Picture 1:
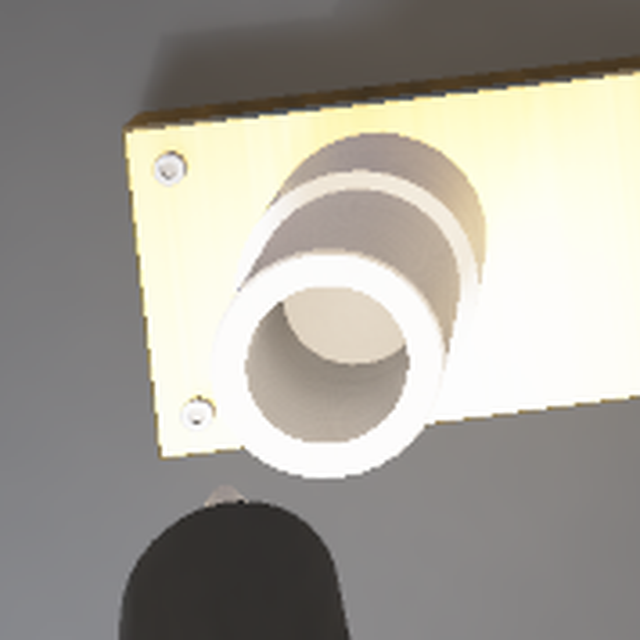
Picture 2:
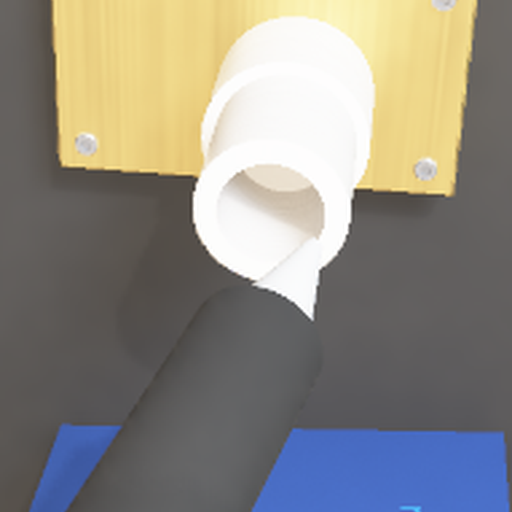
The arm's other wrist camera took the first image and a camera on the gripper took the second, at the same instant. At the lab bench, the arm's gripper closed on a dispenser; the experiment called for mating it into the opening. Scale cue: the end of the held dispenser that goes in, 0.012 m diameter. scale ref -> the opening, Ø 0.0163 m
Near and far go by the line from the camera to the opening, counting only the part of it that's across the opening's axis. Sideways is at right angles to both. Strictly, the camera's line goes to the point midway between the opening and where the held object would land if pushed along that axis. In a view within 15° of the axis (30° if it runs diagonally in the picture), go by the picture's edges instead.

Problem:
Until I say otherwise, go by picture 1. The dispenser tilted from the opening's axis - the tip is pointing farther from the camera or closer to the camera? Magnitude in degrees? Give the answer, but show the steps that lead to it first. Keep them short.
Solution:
Tip at [224, 498]
20 mm back along its center line: [229, 582]
If it were straight, that would be at [177, 599]
The difference has a component of 30.9 px closer to the camera
At about 12.38 px/mm, that's 30.9 / 12.38 = 2.5 mm
Its back end leans asin(2.5 / 20) = 7° that way, so its tip points farther from the camera
=> Farther, 7 deg

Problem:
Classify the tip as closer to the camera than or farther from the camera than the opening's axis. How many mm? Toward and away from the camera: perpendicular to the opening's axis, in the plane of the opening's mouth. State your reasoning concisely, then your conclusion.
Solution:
Picture 1: tip at [224, 498], opening at [327, 365]
Picture 2: tip at [314, 246], opening at [270, 214]
Let g be the gap along the axis, d the offset away from picture 1's camera, and s the offset to the right in picture 1
s ≈ -4.0 mm
In picture 1 it looks 13.7 mm out along the axis: 0.34 g + 0.94 d + 0.03 s = 13.7
In picture 2 it looks 3.0 mm out along the axis: 0.47 g - 0.83 d - 0.31 s = 3.0
Solving: g = 18.1 mm, d = 8.1 mm
=> Farther, 8.1 mm

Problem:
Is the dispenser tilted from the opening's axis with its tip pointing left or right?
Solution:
Left
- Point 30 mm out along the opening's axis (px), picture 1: [279, 484]
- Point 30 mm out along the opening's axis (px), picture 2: [248, 320]
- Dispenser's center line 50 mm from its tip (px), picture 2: [186, 468]
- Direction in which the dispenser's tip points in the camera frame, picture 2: [0.31, -0.55, 0.77]
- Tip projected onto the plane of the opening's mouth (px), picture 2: [322, 186]
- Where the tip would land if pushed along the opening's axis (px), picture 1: [258, 424]

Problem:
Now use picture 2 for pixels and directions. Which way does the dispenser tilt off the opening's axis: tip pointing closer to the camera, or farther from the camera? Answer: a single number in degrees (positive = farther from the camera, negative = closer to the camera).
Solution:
-3

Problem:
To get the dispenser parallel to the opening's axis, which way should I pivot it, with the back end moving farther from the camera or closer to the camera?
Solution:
Closer
